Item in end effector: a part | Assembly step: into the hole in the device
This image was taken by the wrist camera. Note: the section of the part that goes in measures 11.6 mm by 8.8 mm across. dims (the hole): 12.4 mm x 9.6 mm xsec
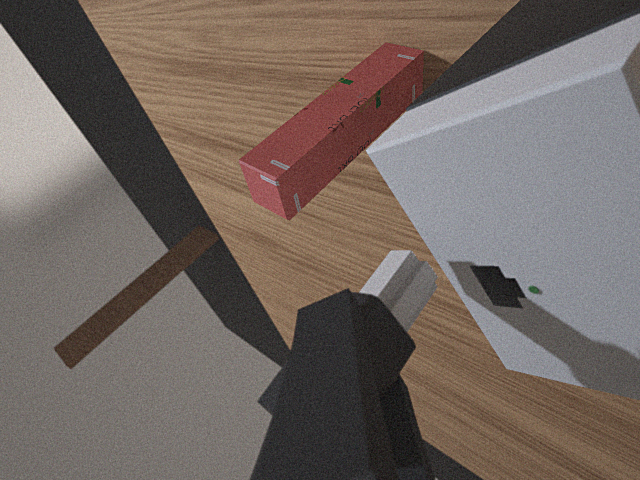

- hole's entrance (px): (496, 286)
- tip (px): (414, 267)
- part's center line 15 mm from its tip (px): (379, 317)
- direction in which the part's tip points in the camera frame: [0.60, -0.69, 0.41]
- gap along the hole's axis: 6 mm
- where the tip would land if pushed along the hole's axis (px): (427, 251)
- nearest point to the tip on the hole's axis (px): (483, 305)

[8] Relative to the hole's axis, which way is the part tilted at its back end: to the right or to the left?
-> right

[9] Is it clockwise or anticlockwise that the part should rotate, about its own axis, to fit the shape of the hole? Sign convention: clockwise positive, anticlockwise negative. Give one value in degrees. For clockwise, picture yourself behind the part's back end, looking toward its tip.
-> -0.7

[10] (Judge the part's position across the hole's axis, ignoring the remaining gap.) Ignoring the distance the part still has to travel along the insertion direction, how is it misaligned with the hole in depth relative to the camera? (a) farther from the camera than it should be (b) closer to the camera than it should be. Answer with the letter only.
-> a

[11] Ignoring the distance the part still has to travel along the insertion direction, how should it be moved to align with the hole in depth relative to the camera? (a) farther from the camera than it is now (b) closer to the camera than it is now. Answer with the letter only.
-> b

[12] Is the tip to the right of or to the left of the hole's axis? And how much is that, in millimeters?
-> 16 mm left

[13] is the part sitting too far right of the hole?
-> no
